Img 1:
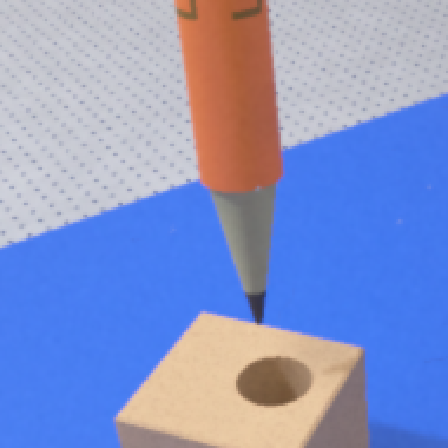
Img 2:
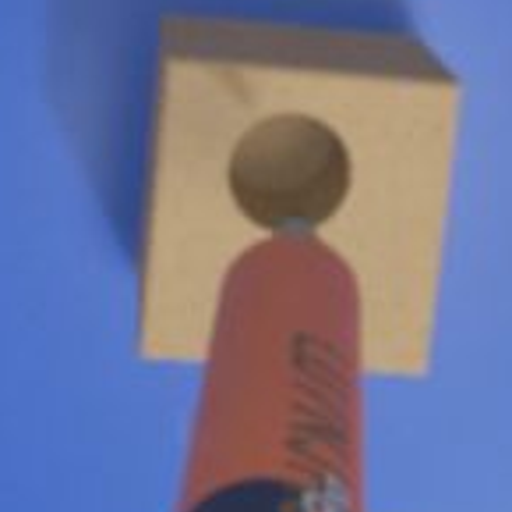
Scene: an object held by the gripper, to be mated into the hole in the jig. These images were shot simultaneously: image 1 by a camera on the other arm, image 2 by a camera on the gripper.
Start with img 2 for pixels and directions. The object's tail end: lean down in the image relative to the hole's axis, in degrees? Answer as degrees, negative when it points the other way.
+2
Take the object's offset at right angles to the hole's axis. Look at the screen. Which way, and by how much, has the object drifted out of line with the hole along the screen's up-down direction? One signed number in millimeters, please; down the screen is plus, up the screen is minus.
+2.1 mm
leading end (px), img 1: (259, 322)
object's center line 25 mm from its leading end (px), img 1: (246, 218)
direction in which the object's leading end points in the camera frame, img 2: [-0.05, -0.23, 0.97]
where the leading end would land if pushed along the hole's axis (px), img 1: (266, 378)
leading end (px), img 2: (297, 216)
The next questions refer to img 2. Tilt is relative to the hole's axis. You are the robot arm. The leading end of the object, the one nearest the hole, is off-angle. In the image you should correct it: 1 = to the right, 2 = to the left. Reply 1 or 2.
2
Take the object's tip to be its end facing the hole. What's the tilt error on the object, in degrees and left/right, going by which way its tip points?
6° right
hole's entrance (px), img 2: (290, 173)
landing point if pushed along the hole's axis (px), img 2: (287, 188)
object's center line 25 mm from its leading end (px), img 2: (292, 277)
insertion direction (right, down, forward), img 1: [0.02, 0.72, 0.70]
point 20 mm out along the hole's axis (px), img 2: (302, 208)
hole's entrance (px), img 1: (274, 380)
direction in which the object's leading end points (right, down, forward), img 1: [0.03, 0.80, 0.61]
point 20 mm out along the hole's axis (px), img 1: (266, 310)
